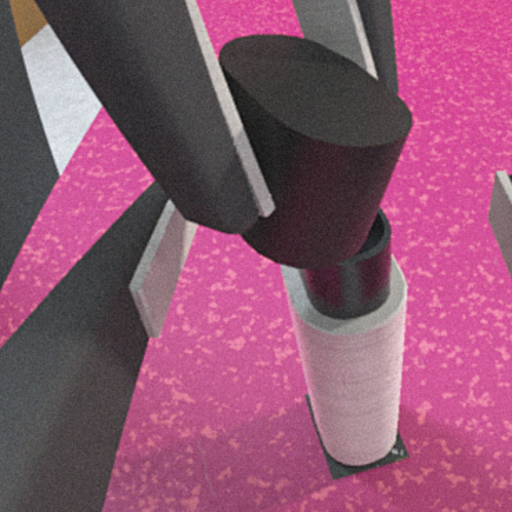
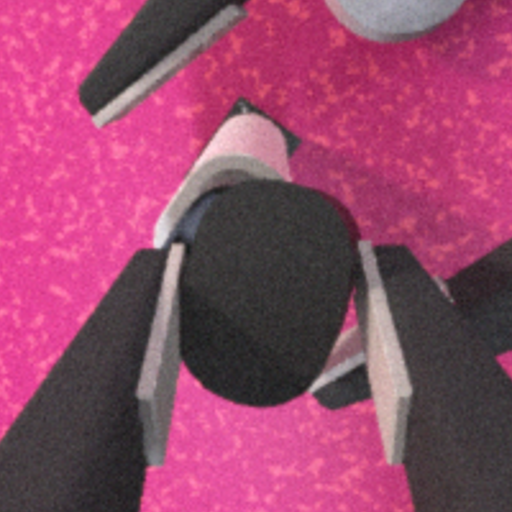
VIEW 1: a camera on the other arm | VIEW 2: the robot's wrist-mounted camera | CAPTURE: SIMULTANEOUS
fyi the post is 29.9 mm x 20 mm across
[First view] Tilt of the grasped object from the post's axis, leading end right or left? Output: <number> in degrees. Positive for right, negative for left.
-18
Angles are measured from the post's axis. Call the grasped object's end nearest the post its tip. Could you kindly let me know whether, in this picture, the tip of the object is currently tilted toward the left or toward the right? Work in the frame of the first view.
The tip is tilted toward the left.
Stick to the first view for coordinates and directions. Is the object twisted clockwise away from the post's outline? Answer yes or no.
No
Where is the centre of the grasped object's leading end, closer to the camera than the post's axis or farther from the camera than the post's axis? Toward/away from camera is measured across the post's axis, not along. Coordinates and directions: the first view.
Closer
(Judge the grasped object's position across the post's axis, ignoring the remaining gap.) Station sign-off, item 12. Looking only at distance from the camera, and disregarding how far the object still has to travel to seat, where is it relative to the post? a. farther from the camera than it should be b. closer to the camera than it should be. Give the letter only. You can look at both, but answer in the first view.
b
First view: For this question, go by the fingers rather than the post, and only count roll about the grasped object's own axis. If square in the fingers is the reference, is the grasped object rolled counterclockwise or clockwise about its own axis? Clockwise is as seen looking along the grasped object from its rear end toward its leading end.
Clockwise
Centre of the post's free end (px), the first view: [336, 214]
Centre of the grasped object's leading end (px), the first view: [282, 199]
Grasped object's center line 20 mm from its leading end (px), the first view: [306, 107]
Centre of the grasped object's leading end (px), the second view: [289, 275]
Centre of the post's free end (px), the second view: [215, 251]
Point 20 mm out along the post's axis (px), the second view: [205, 285]
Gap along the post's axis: 15.7 mm
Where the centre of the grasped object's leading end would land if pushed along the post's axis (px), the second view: [287, 249]
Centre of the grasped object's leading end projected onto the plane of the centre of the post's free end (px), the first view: [292, 257]
